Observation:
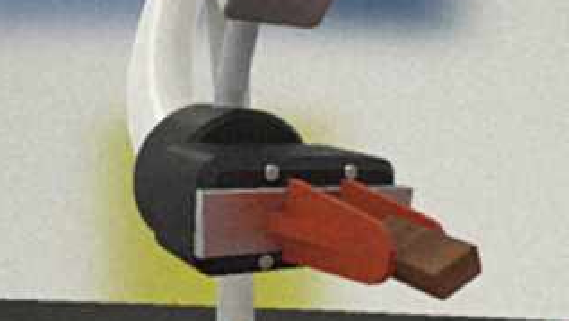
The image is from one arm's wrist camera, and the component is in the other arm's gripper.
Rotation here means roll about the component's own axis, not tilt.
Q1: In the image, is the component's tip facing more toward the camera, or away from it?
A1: toward
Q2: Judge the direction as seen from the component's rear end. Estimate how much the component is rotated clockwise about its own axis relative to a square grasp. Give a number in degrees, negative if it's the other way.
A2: 27.1
